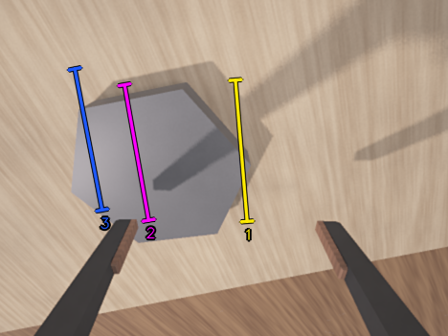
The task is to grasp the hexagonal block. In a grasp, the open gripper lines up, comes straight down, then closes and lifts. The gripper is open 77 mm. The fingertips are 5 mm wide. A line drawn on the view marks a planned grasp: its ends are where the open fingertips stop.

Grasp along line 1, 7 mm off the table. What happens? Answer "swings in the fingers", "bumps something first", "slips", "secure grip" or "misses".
slips
